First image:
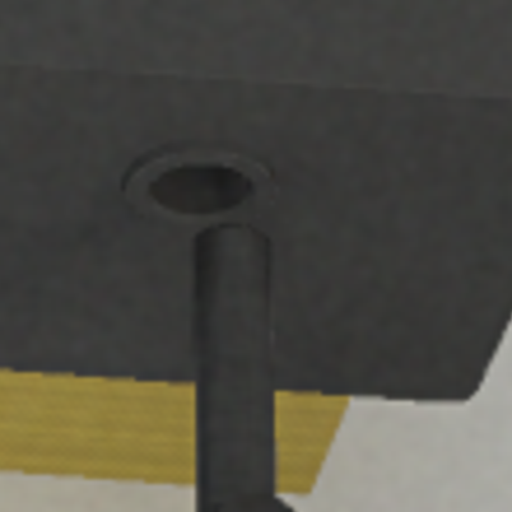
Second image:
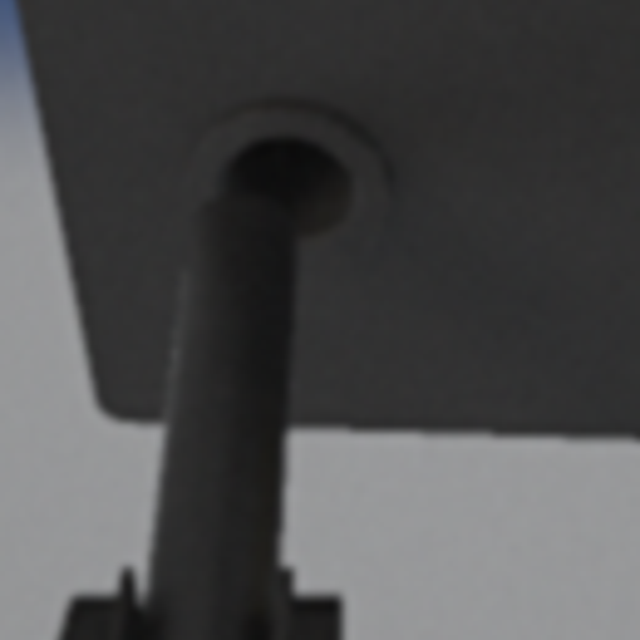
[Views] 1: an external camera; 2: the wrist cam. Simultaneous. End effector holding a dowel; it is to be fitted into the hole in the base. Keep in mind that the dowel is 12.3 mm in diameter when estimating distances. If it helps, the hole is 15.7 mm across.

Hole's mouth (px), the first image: (200, 194)
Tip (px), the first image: (232, 240)
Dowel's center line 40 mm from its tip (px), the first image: (235, 467)
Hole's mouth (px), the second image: (289, 193)
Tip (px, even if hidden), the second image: (244, 229)
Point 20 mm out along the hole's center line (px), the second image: (267, 310)
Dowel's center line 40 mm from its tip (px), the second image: (218, 528)
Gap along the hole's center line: 11 mm
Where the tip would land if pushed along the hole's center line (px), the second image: (257, 169)
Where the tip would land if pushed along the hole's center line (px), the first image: (226, 183)
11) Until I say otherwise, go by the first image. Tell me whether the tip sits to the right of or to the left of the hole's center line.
Right
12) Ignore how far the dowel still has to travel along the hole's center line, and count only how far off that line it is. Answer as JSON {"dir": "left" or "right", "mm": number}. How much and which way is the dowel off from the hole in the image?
{"dir": "right", "mm": 4}
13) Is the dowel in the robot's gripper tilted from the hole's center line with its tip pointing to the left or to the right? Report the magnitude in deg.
Right, 4°
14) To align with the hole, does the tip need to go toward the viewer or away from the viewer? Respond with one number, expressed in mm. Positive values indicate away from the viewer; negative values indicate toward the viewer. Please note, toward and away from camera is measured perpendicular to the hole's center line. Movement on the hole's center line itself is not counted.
+3
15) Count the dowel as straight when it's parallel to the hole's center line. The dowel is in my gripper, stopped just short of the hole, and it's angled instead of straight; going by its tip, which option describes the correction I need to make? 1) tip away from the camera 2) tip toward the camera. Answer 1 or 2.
1
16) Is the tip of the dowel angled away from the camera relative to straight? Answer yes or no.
no
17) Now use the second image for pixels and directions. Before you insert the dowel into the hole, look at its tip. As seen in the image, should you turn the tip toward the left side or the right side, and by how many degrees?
The right side, 5 degrees
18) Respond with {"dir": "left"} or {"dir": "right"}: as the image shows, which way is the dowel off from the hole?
{"dir": "left"}
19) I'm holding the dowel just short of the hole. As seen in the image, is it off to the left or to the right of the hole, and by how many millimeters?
To the left, 4 mm
